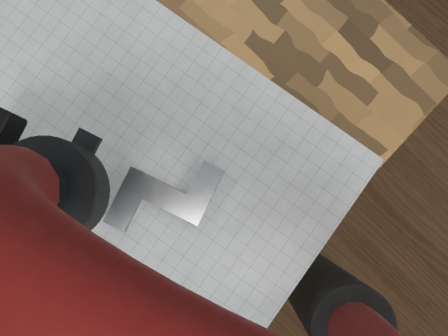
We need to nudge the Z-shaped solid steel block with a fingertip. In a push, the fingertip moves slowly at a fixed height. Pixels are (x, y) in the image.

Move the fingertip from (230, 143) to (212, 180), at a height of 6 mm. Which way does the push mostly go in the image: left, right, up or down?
down

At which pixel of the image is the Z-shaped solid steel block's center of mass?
(164, 196)

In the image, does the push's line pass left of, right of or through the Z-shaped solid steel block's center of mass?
Right of it

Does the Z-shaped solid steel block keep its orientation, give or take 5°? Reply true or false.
false
